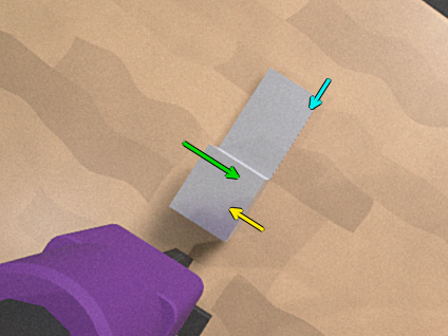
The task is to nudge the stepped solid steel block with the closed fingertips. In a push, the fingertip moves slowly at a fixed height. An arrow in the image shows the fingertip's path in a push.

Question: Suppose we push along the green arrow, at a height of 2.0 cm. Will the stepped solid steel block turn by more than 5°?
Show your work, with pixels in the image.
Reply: The push goes from [184, 143] to [236, 176].
In the image, it goes mostly right.
The center of mass is at [234, 175].
The push's line passes through the center of mass.
Pushing right, through the center of mass, slides it with almost no turn.
Answer: No.
